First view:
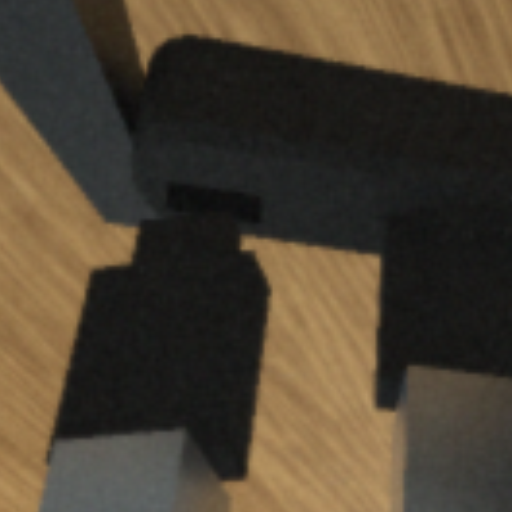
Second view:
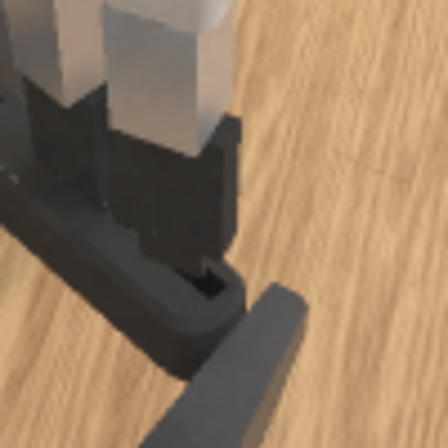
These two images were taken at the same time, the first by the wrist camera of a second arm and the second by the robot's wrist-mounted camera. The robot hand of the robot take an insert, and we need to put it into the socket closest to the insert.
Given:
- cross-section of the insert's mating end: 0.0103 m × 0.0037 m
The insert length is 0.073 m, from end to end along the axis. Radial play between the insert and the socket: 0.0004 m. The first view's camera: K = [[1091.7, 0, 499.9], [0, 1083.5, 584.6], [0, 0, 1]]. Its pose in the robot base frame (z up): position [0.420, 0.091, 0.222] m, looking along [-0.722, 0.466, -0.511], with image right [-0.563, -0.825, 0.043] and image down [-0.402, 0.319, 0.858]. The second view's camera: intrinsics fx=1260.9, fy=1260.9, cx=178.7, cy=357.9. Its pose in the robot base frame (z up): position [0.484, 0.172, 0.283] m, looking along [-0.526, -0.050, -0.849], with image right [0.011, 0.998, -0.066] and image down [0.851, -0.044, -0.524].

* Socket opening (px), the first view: [213, 202]
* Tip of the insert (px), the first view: [192, 227]
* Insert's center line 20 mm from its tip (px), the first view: [165, 369]
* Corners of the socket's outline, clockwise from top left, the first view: [163, 180], [261, 196], [260, 224], [165, 209]
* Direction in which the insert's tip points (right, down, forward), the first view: [0.00, -0.88, 0.48]
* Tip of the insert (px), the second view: [175, 259]
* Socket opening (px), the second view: [196, 273]
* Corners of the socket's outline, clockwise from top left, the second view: [163, 261], [182, 247], [230, 285], [210, 301]
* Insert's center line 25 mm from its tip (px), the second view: [173, 150]
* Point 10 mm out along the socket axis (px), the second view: [196, 234]
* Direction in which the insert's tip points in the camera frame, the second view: [0.01, 0.53, 0.85]
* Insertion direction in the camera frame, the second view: [0.01, 0.56, 0.83]
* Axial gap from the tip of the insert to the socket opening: 9.8 mm
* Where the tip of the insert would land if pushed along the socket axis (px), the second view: [176, 297]
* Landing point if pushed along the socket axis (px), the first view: [201, 163]

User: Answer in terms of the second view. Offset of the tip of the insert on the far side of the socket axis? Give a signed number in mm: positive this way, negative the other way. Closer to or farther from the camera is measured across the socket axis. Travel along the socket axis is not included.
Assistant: -4.8

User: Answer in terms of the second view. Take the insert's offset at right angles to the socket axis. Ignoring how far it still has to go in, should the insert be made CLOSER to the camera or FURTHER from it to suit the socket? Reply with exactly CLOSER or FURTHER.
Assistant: FURTHER

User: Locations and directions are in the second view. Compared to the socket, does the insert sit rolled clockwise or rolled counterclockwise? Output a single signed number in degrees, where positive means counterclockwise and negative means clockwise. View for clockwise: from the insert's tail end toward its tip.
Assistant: 22

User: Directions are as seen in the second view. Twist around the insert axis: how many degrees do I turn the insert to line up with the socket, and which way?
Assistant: 22°, clockwise

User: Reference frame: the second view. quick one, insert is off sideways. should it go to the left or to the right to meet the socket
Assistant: to the right

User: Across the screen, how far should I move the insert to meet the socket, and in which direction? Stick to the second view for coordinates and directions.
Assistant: 3.3 mm to the right

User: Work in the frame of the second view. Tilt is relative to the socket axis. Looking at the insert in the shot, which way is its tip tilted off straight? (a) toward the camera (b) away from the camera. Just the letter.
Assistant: b

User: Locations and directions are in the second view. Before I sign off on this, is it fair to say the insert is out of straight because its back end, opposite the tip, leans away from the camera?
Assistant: No

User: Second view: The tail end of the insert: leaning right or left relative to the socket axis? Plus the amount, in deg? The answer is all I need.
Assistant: 0°

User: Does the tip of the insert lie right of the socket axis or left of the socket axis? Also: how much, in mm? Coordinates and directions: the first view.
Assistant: 1.9 mm left
